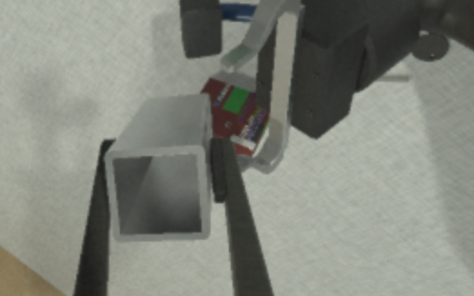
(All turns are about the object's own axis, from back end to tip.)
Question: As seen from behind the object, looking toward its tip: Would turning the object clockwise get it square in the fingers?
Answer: Yes
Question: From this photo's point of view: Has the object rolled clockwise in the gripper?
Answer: No
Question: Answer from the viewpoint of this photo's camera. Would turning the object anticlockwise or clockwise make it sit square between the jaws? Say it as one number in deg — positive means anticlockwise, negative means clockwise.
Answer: -5.8
